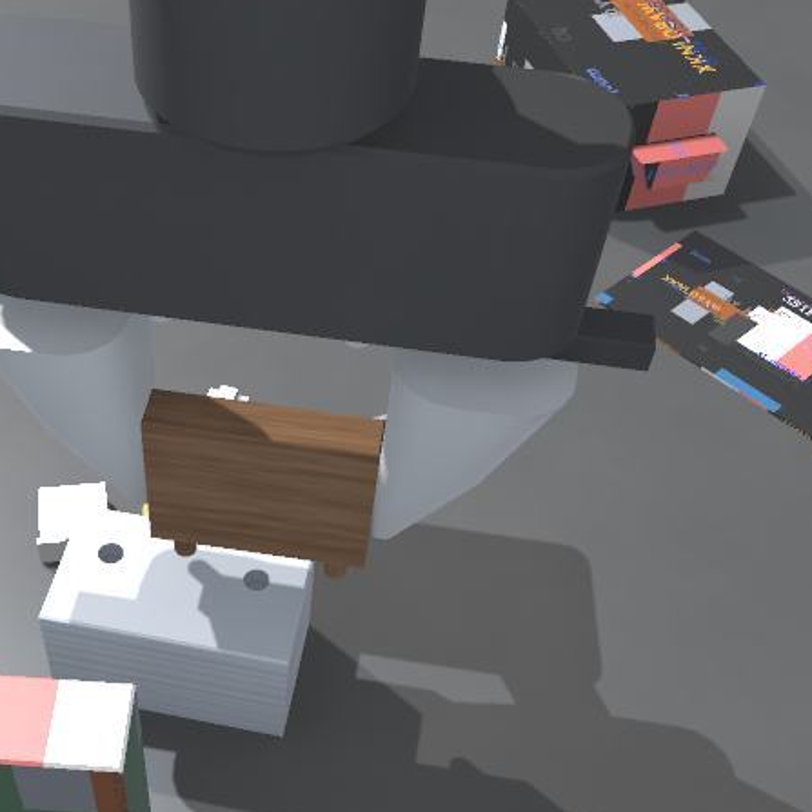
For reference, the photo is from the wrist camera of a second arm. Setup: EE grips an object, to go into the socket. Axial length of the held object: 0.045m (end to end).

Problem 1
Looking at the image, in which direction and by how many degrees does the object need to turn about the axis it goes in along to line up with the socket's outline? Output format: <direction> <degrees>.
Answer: clockwise 2.1

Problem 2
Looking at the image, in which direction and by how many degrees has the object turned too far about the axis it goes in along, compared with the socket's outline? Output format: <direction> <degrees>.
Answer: counterclockwise 2.1

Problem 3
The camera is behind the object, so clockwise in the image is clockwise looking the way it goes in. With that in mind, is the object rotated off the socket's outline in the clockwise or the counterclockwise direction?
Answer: It's rotated off in the counterclockwise direction.

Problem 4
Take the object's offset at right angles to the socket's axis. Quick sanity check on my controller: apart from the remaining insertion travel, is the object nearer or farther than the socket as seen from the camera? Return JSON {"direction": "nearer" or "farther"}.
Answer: {"direction": "nearer"}

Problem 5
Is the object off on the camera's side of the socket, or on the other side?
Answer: the camera's side

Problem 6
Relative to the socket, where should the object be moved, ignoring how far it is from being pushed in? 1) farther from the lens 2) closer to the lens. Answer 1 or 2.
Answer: 1

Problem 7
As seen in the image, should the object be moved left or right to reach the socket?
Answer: Left

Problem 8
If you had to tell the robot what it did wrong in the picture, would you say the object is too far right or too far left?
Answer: I'd say it's too far right.

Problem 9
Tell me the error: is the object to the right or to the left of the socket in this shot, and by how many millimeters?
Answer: To the right, 18 millimeters
